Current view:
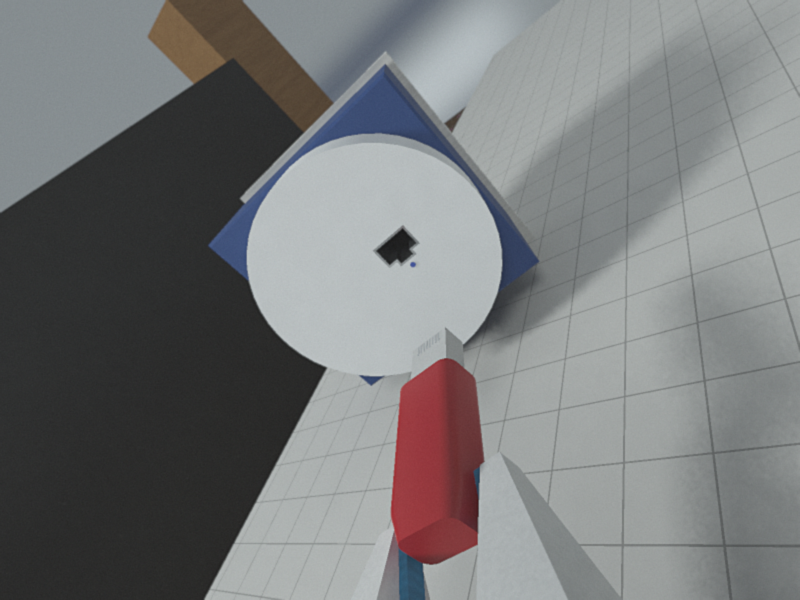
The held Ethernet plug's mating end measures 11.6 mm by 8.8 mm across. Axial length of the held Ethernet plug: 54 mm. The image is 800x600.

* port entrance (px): [396, 246]
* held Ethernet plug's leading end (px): [437, 346]
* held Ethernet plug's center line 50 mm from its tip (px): [439, 521]
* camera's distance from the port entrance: 16.4 cm
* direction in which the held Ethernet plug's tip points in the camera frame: [0.06, -0.54, 0.84]
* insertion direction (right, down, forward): [-0.02, -0.47, 0.88]
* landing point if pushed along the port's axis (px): [425, 273]
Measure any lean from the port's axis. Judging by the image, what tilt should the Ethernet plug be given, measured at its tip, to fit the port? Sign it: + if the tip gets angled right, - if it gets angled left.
-5°
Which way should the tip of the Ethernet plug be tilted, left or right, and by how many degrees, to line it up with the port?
Left, 5 degrees
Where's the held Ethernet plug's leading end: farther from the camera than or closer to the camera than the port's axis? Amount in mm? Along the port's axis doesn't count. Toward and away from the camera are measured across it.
farther, 10.7 mm
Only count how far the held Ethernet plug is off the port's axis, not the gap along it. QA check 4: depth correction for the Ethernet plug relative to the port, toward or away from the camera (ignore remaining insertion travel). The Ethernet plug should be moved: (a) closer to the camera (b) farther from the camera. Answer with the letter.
a
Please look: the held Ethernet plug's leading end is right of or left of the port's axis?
right
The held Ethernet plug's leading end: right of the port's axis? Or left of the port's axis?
right
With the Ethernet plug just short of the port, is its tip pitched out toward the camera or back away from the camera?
Out toward the camera
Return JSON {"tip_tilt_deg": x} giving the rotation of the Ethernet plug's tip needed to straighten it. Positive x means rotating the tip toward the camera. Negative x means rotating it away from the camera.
{"tip_tilt_deg": -4}
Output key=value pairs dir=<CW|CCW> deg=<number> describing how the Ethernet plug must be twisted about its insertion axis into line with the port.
dir=CW deg=4
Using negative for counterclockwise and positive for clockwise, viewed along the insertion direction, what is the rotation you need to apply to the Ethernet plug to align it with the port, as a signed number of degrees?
+4°
